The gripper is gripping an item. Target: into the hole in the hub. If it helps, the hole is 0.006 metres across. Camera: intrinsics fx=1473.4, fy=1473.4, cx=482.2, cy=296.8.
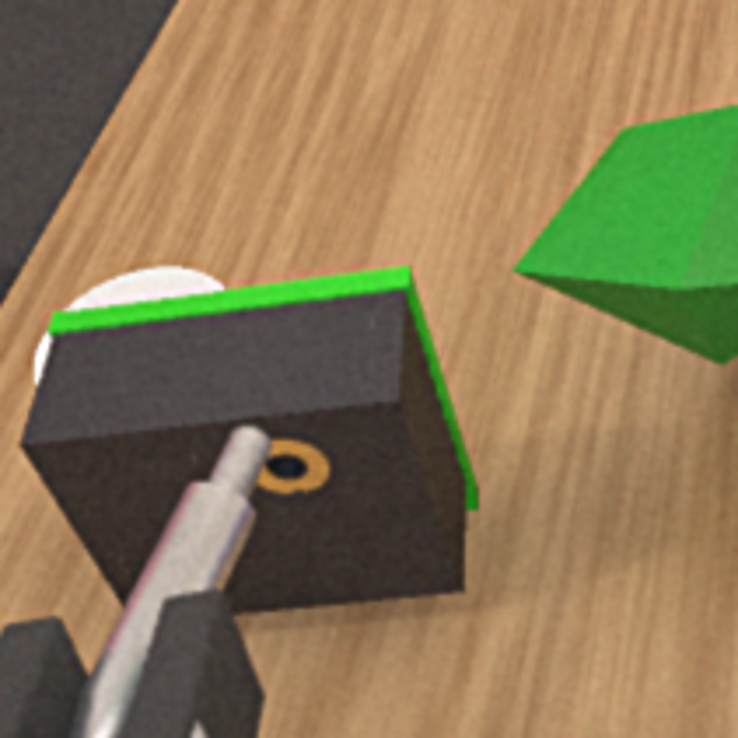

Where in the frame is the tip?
(255, 435)
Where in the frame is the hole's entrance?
(287, 466)
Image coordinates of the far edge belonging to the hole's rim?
(284, 480)
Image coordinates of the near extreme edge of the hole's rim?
(289, 453)
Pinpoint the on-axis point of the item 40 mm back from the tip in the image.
(116, 714)
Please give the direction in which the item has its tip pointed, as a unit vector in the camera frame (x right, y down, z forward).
[0.30, -0.73, 0.61]
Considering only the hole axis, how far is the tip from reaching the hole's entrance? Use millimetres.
3.5 mm
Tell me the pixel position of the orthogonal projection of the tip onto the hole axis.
(284, 487)
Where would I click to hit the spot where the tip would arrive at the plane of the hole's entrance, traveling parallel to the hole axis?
(258, 415)
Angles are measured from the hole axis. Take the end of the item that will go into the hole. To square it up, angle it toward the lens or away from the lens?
Away from the lens
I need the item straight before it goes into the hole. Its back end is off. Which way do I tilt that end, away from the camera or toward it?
Toward the camera.
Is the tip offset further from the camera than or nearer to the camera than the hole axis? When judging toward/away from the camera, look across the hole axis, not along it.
Nearer
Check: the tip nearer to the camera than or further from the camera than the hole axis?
Nearer
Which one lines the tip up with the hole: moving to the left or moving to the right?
Right
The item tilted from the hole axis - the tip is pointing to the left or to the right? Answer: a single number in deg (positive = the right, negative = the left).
+15.5
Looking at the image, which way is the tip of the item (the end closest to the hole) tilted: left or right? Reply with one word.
right
